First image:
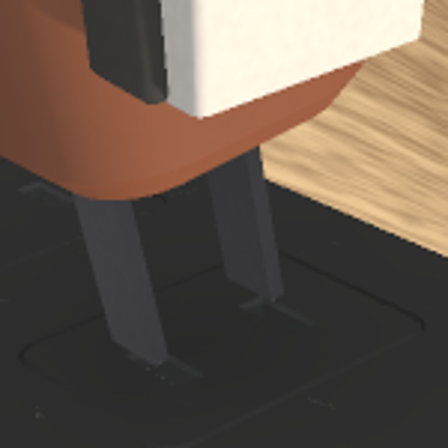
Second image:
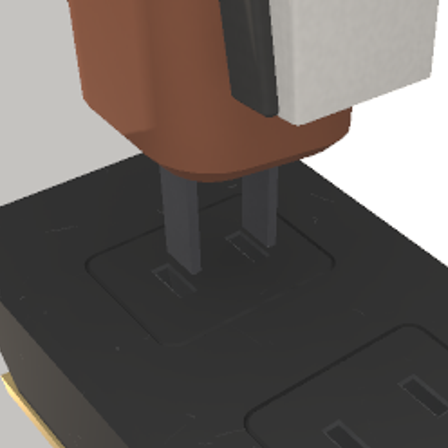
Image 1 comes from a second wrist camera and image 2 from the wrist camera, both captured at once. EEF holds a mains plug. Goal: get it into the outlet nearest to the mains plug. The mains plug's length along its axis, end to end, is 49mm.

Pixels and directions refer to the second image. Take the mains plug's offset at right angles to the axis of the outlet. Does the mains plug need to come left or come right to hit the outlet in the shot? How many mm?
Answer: Left, 2 mm
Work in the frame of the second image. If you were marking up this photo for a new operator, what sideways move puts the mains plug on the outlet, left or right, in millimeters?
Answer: Left, 2 mm
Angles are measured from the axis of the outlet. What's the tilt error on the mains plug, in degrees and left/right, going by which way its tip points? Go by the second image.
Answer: 5° left
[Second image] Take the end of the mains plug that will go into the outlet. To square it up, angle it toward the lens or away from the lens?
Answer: Away from the lens
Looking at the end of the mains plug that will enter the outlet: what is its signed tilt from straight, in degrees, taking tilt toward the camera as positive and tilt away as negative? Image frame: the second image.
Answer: 3°
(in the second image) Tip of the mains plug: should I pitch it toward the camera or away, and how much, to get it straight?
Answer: Away, 3°
